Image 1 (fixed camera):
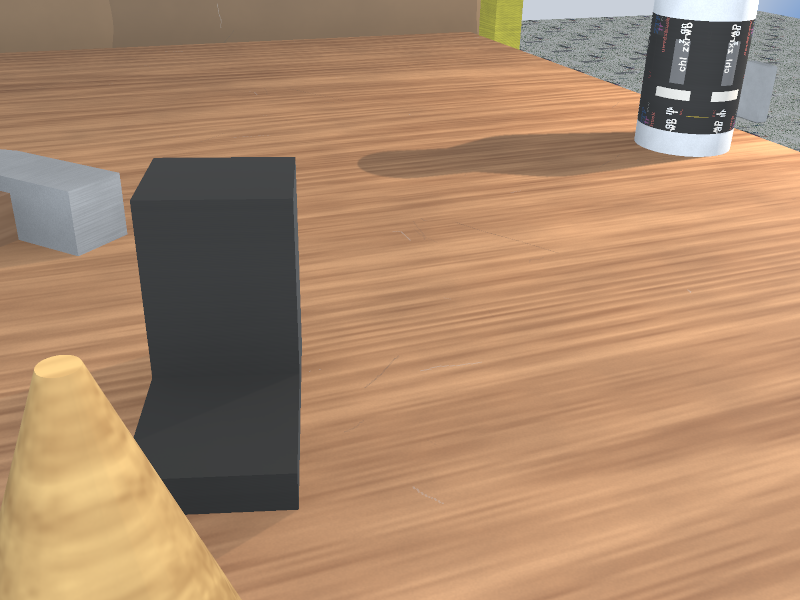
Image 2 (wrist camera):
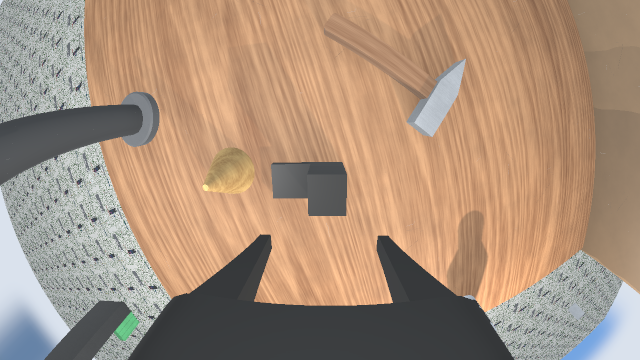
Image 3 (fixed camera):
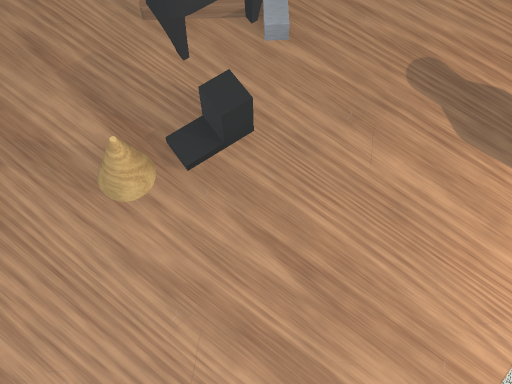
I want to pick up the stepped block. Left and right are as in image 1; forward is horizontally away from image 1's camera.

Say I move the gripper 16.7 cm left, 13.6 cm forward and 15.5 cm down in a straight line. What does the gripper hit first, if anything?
The hammer
